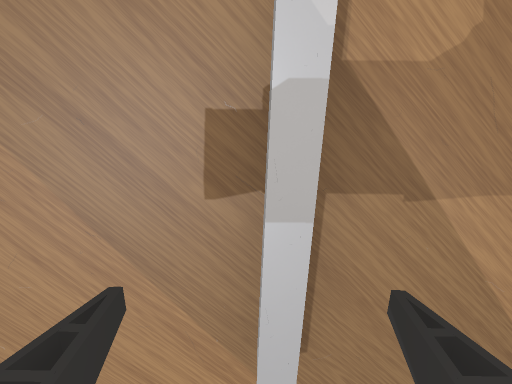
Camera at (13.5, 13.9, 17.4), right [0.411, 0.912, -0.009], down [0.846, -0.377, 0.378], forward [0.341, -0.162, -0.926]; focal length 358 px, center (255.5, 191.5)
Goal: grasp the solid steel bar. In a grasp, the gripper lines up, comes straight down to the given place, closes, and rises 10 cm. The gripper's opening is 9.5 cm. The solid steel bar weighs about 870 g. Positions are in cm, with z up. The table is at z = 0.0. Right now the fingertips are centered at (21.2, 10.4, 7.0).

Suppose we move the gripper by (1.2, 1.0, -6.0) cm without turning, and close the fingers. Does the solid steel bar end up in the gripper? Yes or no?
Yes
